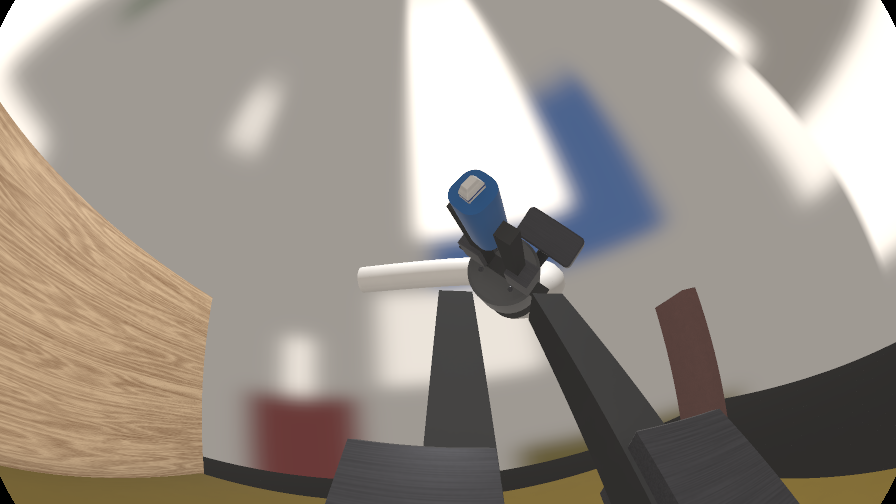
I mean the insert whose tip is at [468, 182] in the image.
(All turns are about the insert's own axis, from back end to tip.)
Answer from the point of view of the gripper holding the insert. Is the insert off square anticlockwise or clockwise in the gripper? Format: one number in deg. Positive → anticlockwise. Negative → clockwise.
8

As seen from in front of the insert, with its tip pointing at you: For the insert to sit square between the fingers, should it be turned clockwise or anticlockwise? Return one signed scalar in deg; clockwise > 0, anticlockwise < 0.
-8

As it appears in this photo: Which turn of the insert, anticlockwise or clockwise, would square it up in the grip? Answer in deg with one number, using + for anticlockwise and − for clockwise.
8

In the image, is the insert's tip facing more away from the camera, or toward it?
Toward

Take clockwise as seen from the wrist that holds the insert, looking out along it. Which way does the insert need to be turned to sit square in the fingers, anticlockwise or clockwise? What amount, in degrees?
Clockwise, 8 deg
